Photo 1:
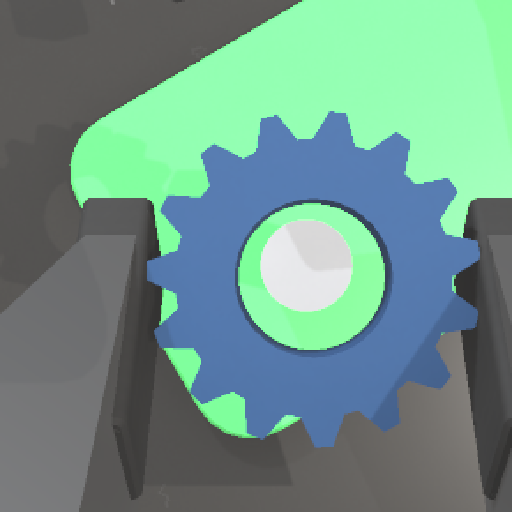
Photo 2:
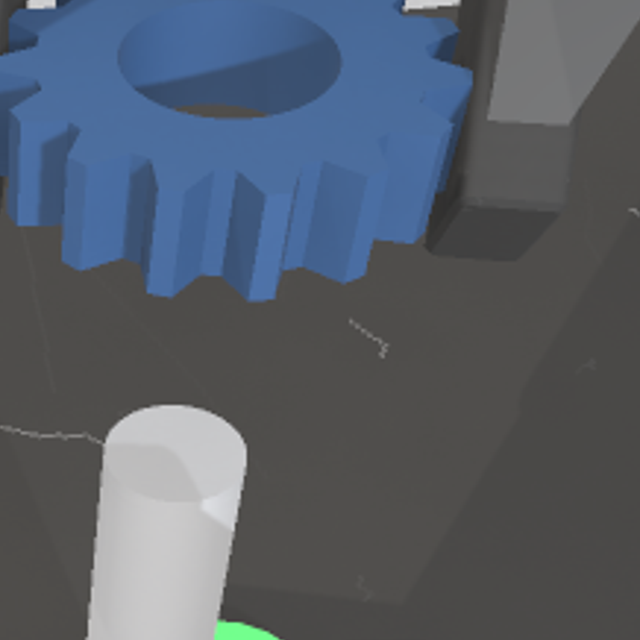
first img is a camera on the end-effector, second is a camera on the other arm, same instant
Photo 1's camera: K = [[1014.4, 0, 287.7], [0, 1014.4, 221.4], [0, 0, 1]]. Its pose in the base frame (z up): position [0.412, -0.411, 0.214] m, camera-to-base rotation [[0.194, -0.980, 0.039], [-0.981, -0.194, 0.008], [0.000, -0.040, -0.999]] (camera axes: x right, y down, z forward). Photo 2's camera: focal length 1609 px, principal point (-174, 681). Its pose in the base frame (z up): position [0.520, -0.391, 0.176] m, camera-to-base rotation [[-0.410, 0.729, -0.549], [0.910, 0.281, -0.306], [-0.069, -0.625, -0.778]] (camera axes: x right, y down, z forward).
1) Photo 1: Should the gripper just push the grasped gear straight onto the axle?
Yes. It's lined up and straight, so slide it straight on.
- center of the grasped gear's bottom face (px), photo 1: (311, 276)
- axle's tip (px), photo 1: (306, 265)
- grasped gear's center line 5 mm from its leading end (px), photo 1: (312, 277)
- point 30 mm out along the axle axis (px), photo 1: (311, 266)
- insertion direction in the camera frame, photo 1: [0.00, 0.04, 1.00]
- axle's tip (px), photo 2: (175, 452)
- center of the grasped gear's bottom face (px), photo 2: (214, 162)
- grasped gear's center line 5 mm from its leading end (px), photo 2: (222, 103)
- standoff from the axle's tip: 29 mm
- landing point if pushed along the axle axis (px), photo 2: (175, 444)
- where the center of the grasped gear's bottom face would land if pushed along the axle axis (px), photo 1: (306, 273)
